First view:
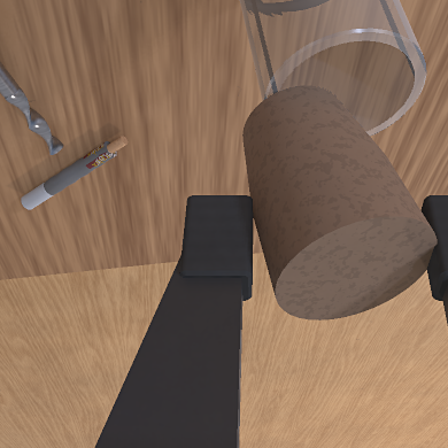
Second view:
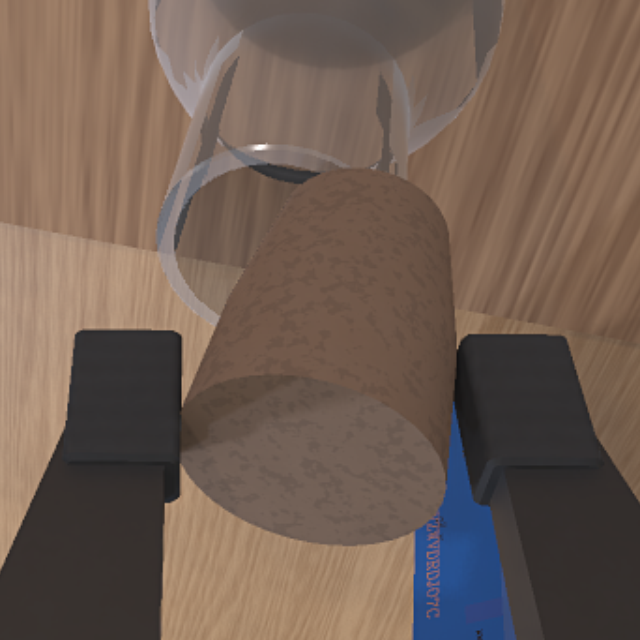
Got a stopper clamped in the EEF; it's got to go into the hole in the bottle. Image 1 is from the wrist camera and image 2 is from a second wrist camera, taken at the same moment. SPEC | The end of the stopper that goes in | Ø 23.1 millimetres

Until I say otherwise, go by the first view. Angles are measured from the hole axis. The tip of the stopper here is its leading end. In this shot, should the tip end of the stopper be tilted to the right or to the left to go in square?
It should be tilted to the right.

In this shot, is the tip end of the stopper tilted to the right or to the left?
It's tilted to the left.

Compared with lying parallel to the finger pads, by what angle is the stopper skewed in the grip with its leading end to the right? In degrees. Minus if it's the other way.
-15

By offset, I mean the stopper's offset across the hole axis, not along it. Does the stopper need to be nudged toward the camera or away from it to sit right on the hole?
Toward it

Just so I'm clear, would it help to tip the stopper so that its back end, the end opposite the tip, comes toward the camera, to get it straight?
No

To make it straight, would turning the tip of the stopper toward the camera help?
Yes
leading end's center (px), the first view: (293, 127)
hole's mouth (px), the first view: (345, 94)
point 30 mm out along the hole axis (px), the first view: (395, 246)
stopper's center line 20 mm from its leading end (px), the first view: (331, 213)
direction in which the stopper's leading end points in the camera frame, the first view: [-0.26, -0.73, 0.63]
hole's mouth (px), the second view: (277, 254)
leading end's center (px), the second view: (363, 235)
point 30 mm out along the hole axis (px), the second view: (241, 449)
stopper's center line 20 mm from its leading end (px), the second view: (329, 372)
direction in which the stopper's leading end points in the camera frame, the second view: [0.26, -0.72, 0.65]
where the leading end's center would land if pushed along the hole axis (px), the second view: (364, 227)
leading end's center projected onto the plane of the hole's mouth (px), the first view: (291, 120)

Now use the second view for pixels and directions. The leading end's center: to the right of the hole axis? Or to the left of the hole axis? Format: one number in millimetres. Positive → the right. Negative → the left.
9.1

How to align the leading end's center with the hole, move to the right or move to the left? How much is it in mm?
9.1 mm left
